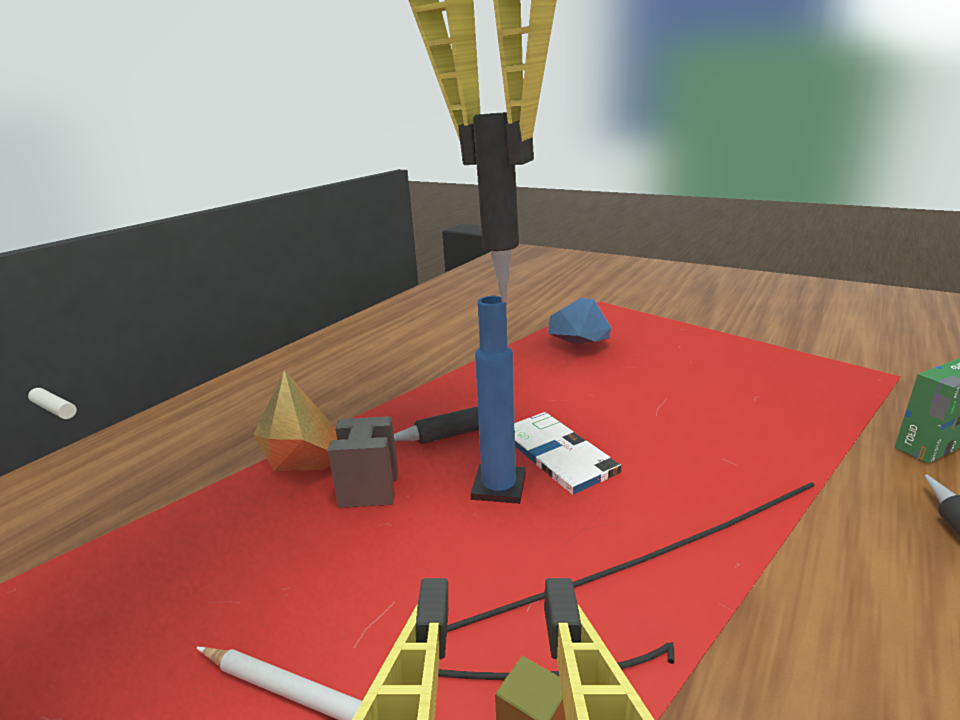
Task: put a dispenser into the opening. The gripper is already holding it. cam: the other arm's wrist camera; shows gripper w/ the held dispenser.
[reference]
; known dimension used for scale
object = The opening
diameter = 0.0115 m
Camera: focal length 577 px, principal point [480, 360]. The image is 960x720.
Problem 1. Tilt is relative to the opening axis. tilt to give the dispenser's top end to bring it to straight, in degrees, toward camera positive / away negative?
+2°
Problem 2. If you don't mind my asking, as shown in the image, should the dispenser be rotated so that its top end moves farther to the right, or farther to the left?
Its top end should move 2° farther to the right.
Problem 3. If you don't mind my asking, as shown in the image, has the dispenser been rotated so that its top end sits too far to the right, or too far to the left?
Its top end sits 2° too far to the left.
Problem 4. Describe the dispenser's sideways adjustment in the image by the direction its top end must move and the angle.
Right, 2°
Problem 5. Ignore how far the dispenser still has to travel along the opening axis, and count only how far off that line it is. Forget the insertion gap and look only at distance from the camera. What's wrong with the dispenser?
Too close to the camera.
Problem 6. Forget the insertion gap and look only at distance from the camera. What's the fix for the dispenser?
Move it away from the camera.
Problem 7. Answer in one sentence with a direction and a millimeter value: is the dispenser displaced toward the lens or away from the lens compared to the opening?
It is displaced 27.3 mm toward the lens.
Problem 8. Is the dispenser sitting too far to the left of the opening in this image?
No
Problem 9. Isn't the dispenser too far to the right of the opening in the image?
Yes
